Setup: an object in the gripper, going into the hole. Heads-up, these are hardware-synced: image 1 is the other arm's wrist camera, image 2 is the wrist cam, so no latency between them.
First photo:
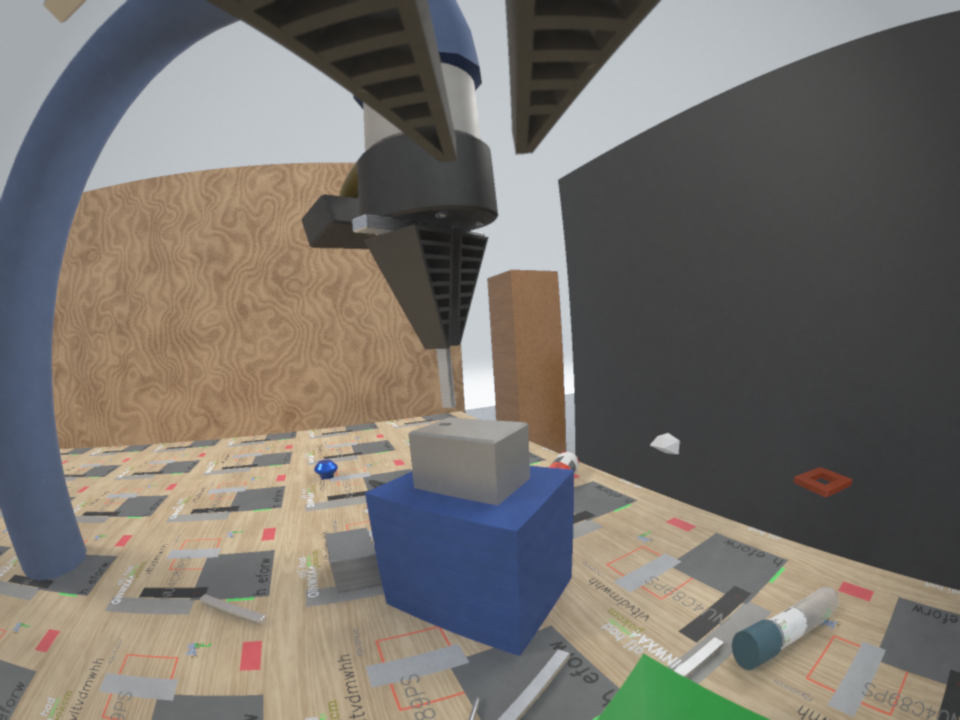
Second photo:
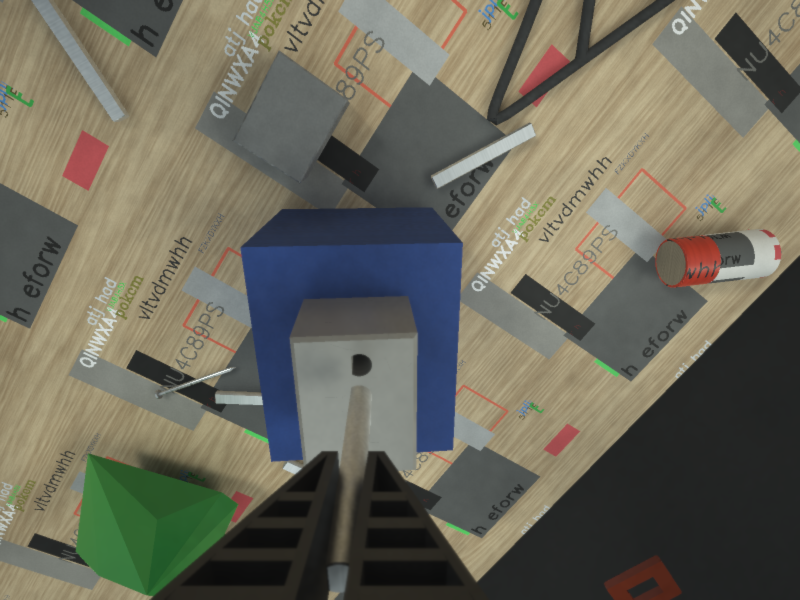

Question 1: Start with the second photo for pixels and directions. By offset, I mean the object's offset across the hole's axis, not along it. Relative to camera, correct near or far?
Near
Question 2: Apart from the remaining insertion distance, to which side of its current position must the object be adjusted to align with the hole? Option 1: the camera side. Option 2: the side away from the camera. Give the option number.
1
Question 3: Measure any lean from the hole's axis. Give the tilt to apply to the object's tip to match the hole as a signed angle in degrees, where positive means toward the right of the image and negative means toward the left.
-3°
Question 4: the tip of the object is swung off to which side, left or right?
right
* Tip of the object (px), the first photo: (449, 407)
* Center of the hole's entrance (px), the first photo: (444, 424)
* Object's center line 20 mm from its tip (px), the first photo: (445, 369)
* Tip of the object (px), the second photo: (359, 395)
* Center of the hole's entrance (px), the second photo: (359, 365)
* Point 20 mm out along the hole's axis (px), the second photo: (358, 404)
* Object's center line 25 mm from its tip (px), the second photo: (352, 459)
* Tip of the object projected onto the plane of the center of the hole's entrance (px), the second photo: (359, 377)
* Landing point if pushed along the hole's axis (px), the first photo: (450, 425)
